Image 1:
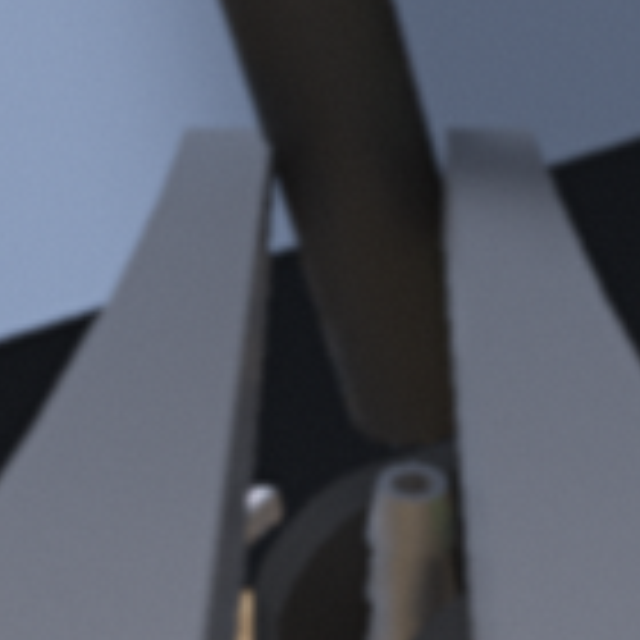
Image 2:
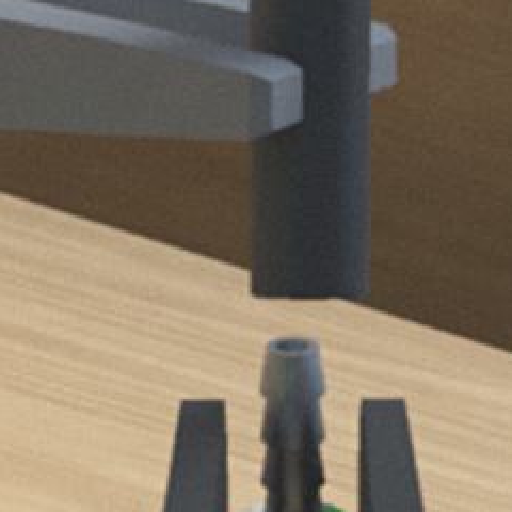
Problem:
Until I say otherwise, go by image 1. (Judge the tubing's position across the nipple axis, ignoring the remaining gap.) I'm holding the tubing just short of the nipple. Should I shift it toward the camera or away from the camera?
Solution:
I should shift it toward the camera.
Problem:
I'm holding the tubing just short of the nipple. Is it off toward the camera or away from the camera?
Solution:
It's off away from the camera.
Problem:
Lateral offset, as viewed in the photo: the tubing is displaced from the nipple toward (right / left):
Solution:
Right
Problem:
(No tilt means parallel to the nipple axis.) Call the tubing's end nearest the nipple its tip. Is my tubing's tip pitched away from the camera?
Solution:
Yes.
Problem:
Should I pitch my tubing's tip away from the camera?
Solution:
No.
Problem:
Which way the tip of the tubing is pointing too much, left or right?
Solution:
It points too much to the right.
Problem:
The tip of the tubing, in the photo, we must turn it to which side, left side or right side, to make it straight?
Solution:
left
